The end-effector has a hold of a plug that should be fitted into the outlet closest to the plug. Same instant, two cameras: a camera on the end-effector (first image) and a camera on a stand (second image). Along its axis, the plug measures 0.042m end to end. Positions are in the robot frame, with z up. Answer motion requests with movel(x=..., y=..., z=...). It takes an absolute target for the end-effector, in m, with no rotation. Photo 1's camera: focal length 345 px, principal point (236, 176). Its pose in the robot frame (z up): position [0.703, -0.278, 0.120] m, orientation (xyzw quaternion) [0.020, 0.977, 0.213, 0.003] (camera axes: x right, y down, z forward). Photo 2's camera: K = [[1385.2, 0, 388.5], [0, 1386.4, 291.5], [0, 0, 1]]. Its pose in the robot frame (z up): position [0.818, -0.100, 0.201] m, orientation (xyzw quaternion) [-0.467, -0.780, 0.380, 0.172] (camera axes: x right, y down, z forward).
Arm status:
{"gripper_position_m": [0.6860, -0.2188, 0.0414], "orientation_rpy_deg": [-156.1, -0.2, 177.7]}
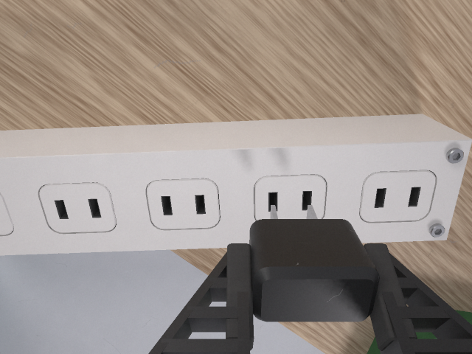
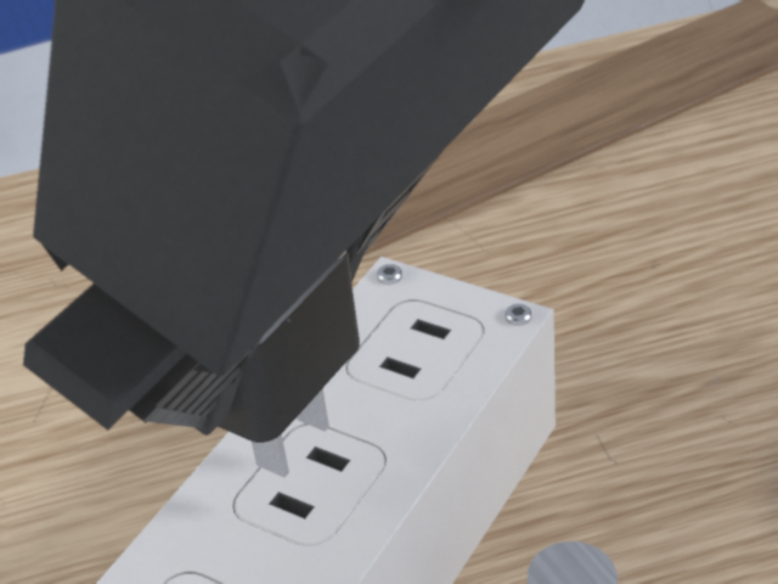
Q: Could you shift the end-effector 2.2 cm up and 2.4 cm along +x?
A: movel(x=0.7100, y=-0.2188, z=0.0634)
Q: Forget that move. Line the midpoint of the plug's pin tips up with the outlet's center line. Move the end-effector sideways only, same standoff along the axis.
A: movel(x=0.6847, y=-0.2175, z=0.0414)
